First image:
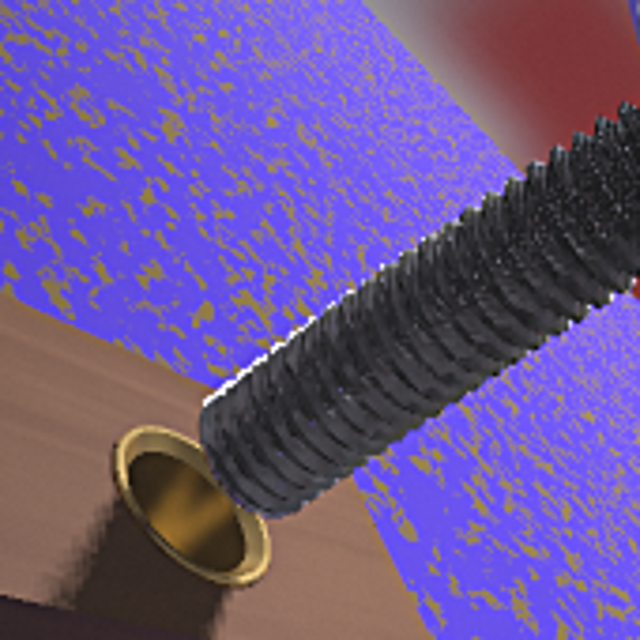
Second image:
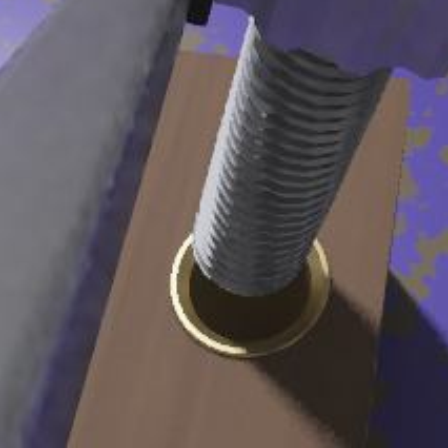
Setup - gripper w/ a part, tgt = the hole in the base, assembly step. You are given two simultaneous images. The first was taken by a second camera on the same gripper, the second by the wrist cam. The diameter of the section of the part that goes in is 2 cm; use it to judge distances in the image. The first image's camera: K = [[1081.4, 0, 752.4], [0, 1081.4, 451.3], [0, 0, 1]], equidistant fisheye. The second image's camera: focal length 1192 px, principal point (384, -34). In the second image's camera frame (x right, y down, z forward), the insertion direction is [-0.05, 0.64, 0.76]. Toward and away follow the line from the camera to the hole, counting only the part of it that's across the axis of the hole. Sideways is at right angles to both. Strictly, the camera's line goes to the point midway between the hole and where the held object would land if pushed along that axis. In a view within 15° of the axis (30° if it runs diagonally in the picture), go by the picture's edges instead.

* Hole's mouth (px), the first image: (196, 501)
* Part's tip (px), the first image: (247, 458)
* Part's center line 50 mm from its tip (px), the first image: (537, 255)
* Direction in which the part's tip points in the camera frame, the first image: [-0.85, 0.49, 0.20]
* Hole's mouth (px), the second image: (250, 277)
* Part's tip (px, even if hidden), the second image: (250, 242)
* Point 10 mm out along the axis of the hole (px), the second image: (248, 251)
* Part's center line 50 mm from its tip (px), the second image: (307, 83)
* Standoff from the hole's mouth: 10.0 mm
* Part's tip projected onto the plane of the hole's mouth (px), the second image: (252, 269)
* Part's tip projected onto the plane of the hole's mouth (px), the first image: (204, 504)

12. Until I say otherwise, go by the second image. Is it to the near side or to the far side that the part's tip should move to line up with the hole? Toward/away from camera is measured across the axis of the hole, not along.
Near side

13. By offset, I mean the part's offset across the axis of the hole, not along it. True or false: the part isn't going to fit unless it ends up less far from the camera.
True

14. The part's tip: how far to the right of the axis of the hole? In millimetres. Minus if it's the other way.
0.5

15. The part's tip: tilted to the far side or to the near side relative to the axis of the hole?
Far side

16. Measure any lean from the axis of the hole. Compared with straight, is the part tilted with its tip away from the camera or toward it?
It's tilted with its tip away from the camera.

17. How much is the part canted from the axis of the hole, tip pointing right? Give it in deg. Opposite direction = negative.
-11

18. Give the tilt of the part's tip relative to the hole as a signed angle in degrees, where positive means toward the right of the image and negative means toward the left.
-11°

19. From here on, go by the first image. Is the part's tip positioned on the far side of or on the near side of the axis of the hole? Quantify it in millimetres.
Far side, 1.0 mm

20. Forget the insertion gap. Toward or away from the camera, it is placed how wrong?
Too far away from the camera
